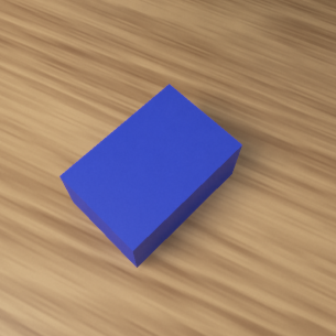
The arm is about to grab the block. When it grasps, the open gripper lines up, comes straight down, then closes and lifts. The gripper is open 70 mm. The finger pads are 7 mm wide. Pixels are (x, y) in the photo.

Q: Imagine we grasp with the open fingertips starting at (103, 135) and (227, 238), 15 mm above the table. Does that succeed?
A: Yes.
